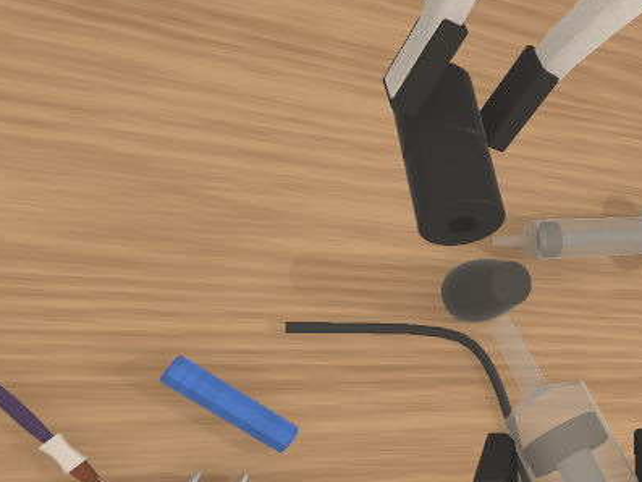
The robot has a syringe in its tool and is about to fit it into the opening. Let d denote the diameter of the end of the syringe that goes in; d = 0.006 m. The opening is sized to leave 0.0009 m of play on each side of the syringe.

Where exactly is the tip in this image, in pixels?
(499, 322)
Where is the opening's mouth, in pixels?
(462, 224)
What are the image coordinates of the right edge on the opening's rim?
(478, 221)
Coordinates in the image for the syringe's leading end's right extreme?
(509, 317)
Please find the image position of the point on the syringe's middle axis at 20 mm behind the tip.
(541, 399)
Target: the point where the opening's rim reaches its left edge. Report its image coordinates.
(446, 228)
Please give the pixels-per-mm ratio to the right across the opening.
4.2
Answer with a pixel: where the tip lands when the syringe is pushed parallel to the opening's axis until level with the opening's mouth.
(473, 214)
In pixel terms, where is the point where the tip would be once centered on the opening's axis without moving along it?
(487, 330)
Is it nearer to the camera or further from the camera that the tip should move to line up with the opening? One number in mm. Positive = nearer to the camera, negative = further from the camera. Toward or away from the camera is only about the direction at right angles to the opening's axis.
-3.8
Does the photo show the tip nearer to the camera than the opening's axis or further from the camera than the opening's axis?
Nearer
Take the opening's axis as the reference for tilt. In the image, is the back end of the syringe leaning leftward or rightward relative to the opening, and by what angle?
Rightward, 14°
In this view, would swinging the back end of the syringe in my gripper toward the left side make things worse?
No
